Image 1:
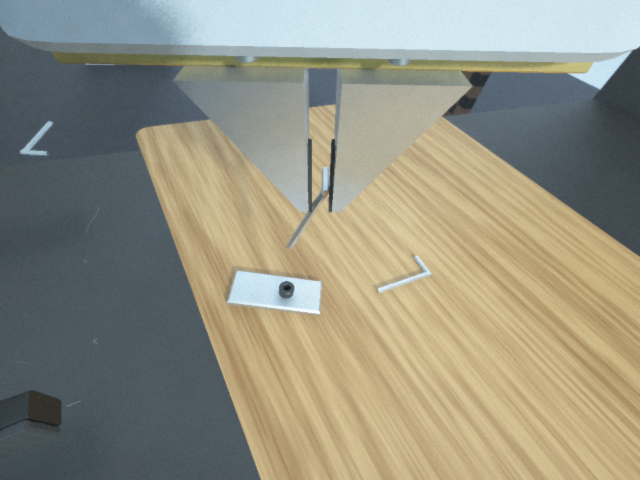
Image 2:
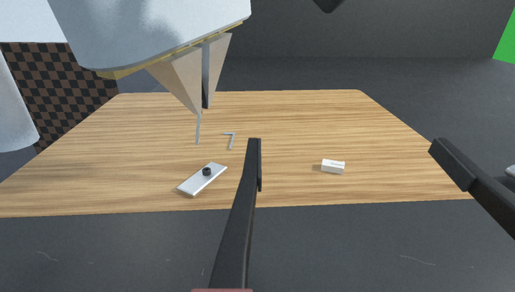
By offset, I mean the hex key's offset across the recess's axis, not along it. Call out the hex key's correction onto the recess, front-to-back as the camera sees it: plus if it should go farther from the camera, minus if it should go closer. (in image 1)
-6.2 mm

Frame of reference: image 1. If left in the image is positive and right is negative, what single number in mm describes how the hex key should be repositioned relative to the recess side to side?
-1.8 mm

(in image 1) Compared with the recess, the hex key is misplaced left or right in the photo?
Left

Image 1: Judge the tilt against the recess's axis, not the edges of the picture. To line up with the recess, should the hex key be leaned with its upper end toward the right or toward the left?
Its upper end should be leaned toward the left.

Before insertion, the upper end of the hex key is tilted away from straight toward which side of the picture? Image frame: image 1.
Right

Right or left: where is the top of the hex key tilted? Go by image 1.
right
